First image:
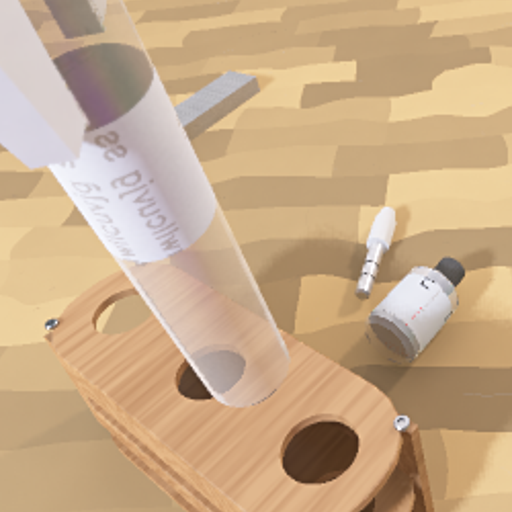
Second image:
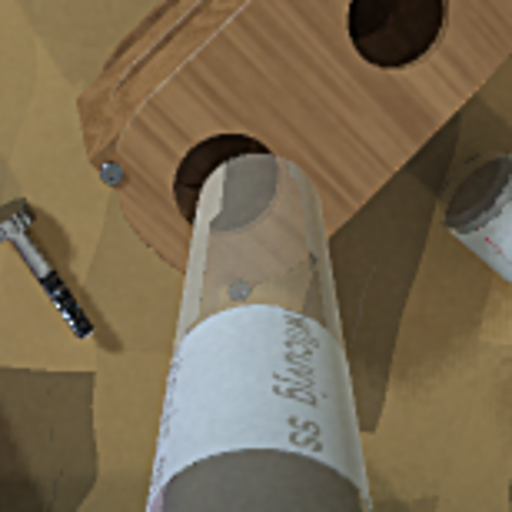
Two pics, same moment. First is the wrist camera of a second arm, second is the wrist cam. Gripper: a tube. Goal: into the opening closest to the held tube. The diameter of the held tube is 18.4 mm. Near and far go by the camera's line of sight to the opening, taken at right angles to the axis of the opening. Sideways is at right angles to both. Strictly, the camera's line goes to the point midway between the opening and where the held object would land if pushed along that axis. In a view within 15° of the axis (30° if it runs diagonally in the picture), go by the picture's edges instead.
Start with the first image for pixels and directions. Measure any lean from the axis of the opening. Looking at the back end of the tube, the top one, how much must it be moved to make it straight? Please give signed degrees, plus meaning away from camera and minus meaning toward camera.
+12°
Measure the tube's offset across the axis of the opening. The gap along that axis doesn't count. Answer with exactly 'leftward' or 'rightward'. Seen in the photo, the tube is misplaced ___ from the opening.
leftward
